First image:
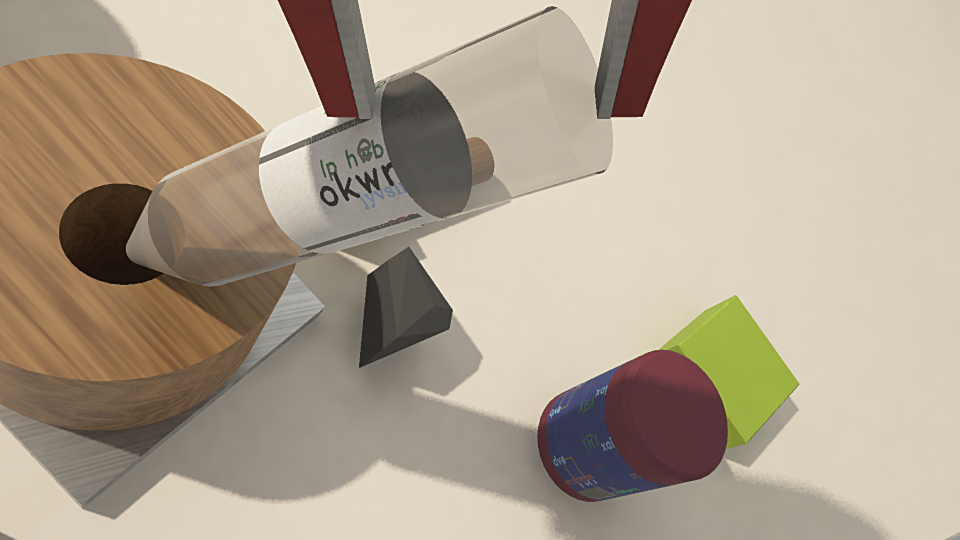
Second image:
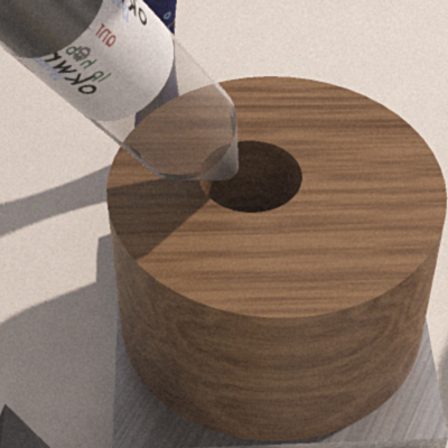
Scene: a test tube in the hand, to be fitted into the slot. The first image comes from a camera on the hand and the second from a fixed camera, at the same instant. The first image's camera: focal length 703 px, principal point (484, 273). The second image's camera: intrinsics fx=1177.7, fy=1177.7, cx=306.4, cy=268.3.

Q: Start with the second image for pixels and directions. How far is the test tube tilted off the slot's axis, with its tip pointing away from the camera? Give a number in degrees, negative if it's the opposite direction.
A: 21
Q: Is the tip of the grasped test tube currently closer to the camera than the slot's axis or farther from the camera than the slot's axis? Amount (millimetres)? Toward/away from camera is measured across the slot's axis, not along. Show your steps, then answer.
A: The second image: tip at (226, 168), slot at (250, 175)
The first image: tip at (139, 250), slot at (124, 232)
Let g be the gap along the axis, d the offset away from the second image's camera, and s the offset to the right in the second image
s ≈ -6.6 mm
In the second image it looks 1.8 mm out along the axis: 0.72 g + 0.7 d + 0.01 s = 1.8
In the first image it looks -4.2 mm out along the axis: 0.43 g - 0.55 d + 0.71 s = -4.2
Solving: g = 2.0 mm, d = 0.6 mm
Final answer: Farther, 0.6 mm
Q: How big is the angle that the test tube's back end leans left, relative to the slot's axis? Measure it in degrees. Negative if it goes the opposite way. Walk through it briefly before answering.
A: Tip at (226, 168)
50 mm back along its center line: (140, 86)
If it were straight, that would be at (226, 20)
The difference has a component of 84.0 px left
At about 4.17 px/mm, that's 84.0 / 4.17 = 20.1 mm
Its back end leans asin(20.1 / 50) = 24° that way, so its tip points right
Final answer: 24
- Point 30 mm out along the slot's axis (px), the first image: (127, 173)
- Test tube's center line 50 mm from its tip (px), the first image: (277, 200)
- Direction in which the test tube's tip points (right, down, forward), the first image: [-0.84, 0.20, 0.50]
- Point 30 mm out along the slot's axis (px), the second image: (252, 91)
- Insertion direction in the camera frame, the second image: [-0.05, 0.66, 0.75]
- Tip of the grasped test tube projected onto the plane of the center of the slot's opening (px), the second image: (226, 173)
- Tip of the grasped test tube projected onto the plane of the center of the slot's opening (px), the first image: (138, 253)
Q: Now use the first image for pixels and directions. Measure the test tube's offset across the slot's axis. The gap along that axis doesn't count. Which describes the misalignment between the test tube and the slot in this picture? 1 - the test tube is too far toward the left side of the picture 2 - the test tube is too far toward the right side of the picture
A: 2
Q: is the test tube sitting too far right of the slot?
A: yes
